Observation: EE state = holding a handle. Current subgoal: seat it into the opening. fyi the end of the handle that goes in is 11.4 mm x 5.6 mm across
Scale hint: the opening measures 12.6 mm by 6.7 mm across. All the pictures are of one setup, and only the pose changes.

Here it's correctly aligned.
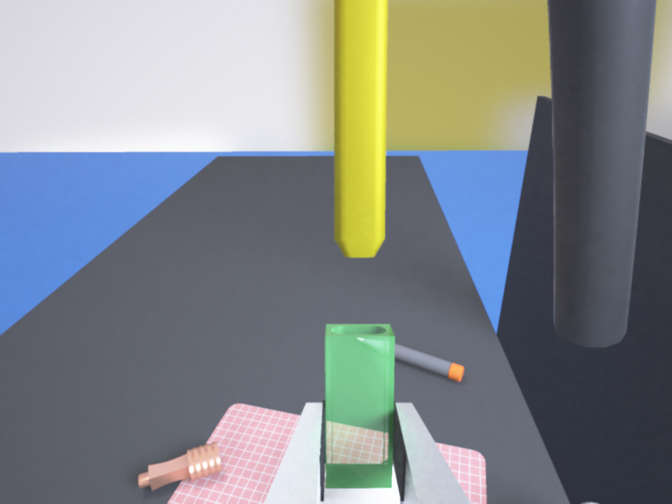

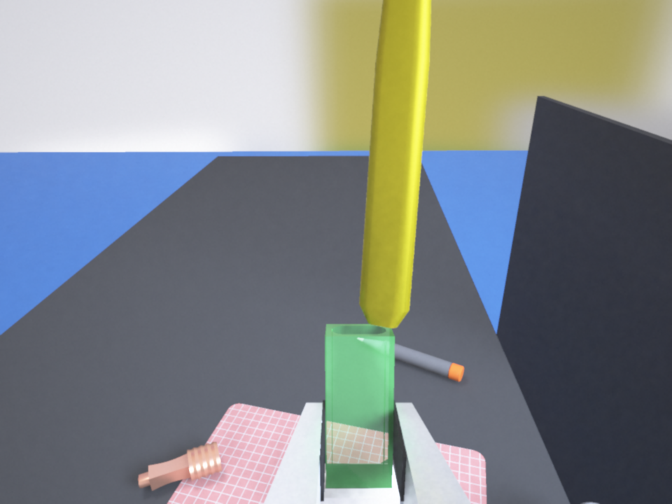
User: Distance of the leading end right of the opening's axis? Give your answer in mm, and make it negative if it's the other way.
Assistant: 5

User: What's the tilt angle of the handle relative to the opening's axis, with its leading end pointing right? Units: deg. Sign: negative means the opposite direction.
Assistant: -3

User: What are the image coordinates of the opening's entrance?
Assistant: [358, 329]

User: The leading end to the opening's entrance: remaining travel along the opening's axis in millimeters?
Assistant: 2 mm

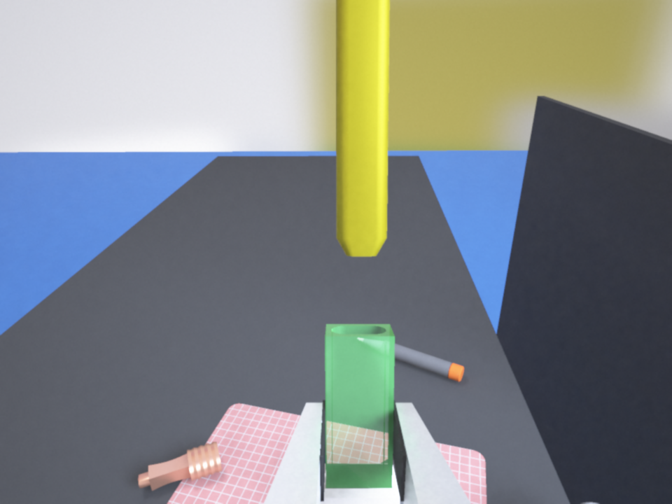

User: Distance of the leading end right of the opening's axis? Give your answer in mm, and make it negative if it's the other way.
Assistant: 0

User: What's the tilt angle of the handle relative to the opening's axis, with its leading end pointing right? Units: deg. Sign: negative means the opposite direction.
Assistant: 0

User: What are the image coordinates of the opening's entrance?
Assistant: [358, 329]

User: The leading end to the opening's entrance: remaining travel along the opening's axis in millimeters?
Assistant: 17 mm
